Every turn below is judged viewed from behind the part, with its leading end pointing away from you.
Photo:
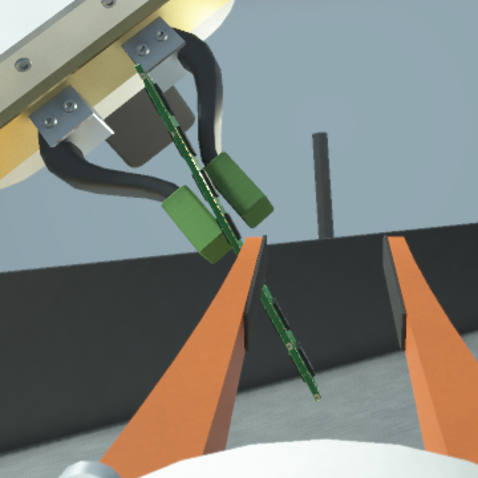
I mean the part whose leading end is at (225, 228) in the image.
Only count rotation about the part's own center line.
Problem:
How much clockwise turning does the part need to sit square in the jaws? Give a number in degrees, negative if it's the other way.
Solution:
12
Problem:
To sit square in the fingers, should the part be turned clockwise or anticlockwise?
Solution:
Clockwise
